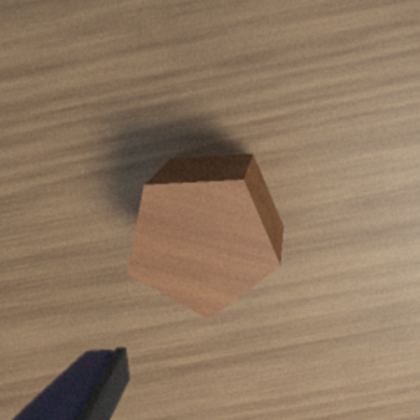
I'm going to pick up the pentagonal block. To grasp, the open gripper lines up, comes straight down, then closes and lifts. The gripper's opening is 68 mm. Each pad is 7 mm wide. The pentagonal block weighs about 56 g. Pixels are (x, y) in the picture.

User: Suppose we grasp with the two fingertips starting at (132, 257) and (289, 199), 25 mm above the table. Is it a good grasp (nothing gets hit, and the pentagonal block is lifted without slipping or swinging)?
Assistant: Yes
